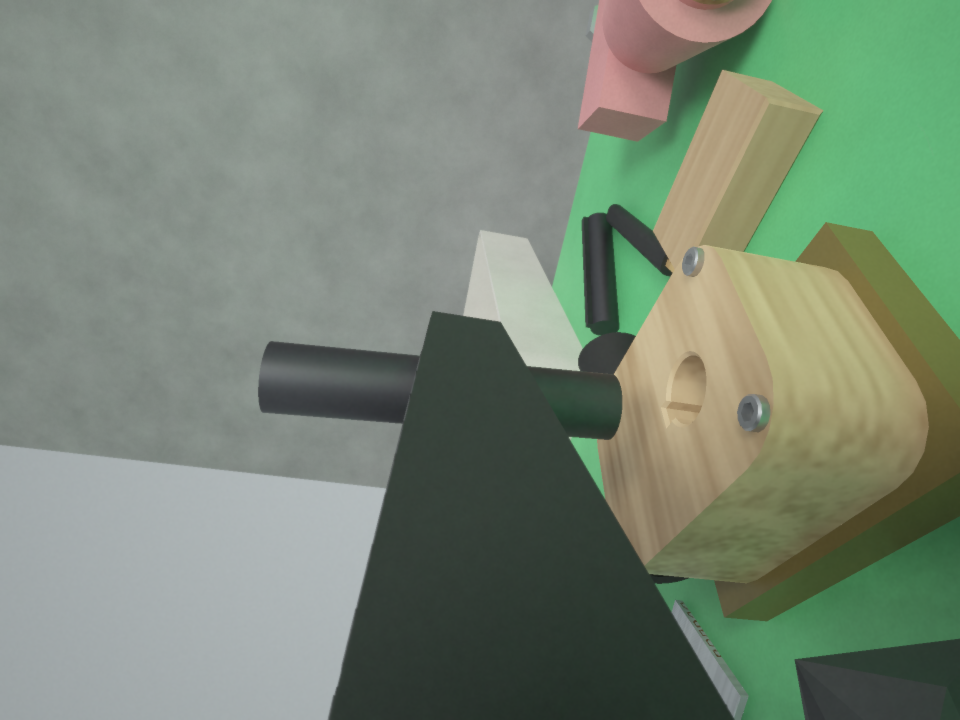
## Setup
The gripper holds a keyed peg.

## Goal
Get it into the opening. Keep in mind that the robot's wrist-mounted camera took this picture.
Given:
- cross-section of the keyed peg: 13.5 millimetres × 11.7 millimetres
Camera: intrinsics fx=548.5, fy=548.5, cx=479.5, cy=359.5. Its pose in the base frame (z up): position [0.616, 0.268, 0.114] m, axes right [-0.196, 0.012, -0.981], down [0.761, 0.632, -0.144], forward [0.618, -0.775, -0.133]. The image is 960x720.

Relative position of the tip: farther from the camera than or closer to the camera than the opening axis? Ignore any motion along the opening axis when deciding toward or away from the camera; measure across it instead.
Farther
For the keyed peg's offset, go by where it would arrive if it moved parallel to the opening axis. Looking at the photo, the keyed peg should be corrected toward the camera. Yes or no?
Yes
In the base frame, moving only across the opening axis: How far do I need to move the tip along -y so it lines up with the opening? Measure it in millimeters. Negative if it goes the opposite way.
2.2
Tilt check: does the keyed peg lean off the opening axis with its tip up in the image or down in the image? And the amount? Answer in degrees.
Up, 2.8°
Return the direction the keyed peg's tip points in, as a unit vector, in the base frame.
[-0.03, -0.04, -1.00]
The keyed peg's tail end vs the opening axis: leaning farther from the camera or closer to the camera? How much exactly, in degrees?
Closer, 0.5°
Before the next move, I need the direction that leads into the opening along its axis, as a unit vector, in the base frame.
[0.00, 0.00, -1.00]
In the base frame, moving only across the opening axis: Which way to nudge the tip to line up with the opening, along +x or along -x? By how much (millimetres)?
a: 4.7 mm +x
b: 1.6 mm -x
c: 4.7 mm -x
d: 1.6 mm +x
c
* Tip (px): (609, 406)
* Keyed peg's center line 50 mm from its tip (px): (318, 381)
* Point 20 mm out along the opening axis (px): (577, 373)
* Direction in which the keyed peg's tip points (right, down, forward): [0.99, 0.10, 0.14]
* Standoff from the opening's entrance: 13.0 mm
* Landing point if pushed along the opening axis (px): (677, 416)
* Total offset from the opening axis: 5.2 mm
